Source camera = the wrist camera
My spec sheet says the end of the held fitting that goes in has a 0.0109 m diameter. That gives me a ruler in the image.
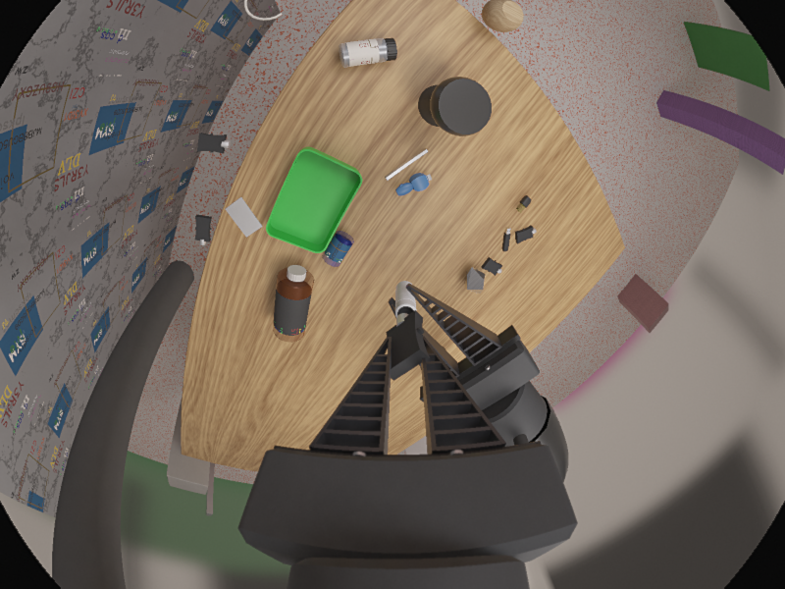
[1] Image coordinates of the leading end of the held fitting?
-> (403, 319)
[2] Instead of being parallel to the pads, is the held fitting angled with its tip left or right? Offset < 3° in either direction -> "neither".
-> neither
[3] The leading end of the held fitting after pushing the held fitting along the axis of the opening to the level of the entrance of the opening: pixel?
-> (403, 316)
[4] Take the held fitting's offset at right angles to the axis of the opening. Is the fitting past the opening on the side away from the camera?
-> Yes
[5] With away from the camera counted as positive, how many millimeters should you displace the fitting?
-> -2.5 mm
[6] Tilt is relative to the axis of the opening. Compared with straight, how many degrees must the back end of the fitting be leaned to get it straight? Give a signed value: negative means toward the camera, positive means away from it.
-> -1.9°
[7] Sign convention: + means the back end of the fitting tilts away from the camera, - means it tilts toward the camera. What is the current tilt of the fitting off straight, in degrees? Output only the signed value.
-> +1.9
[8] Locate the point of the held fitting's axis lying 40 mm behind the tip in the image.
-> (405, 356)
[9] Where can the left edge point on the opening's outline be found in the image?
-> (397, 313)
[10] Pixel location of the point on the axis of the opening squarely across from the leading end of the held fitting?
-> (406, 316)
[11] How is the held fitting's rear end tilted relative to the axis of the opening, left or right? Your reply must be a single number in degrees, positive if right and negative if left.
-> 0.7
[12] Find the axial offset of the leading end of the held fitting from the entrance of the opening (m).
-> 0.0037 m
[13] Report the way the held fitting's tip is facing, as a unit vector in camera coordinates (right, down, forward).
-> [0.00, -0.48, 0.88]
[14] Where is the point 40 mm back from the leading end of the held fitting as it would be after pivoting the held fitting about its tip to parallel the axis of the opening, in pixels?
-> (405, 354)
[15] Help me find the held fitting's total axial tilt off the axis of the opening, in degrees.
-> 2.0°
